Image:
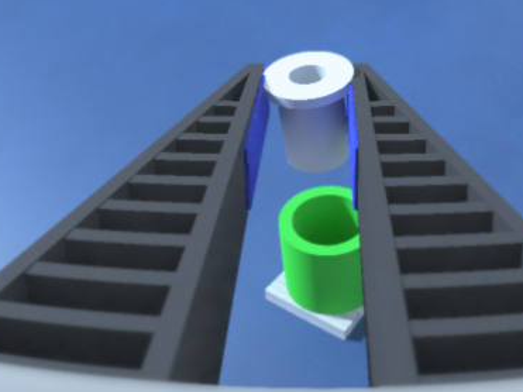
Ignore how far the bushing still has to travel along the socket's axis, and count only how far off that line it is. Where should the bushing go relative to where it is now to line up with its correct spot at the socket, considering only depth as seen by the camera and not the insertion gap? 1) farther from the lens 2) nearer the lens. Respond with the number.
2

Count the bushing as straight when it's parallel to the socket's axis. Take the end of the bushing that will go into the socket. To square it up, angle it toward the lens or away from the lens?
Away from the lens

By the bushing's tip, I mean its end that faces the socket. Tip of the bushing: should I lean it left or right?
Left.

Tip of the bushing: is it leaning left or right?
Right.

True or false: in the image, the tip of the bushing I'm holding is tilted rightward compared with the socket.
True

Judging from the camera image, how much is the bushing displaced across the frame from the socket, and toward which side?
1.2 mm toward the left
